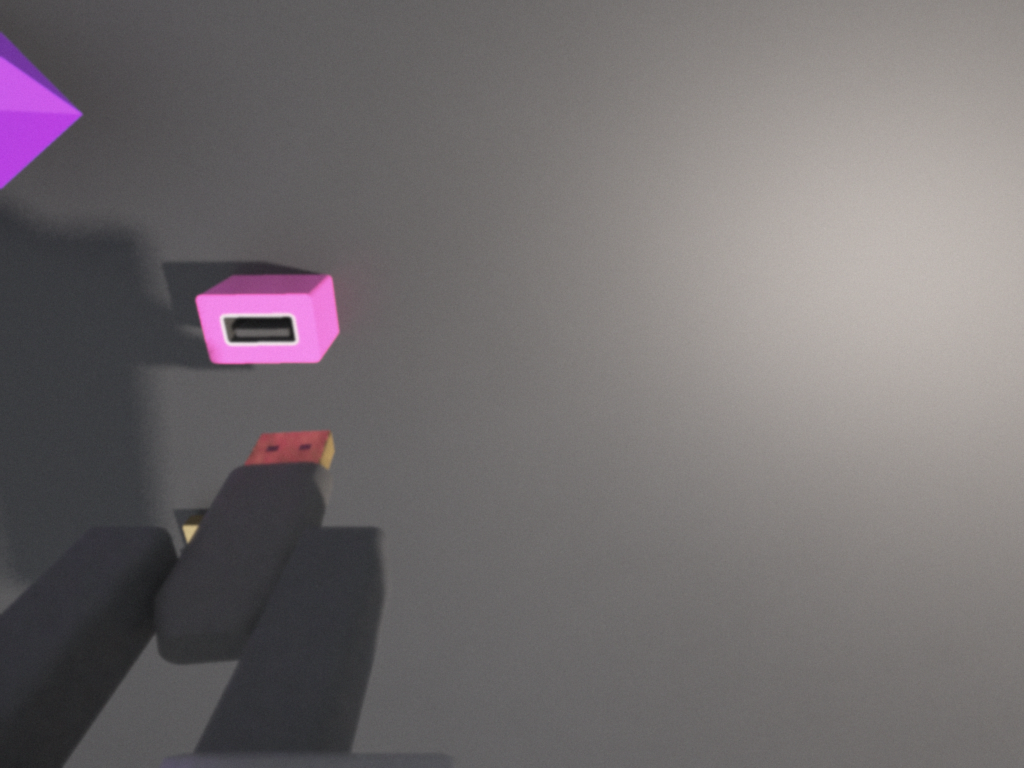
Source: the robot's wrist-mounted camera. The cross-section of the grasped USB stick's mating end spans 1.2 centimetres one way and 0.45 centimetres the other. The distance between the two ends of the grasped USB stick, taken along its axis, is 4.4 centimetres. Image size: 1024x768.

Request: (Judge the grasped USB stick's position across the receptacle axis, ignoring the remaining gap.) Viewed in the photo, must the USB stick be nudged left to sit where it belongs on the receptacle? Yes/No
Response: Yes

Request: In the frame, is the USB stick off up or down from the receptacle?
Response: down

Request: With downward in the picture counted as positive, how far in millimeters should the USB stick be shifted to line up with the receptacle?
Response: -17 mm

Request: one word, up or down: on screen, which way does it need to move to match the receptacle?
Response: up

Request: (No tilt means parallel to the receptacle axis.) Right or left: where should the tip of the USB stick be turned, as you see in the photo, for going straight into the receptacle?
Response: right

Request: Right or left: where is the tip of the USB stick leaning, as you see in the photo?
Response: left

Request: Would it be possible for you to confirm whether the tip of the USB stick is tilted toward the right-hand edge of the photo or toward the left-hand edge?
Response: It is tilted toward the left-hand edge.
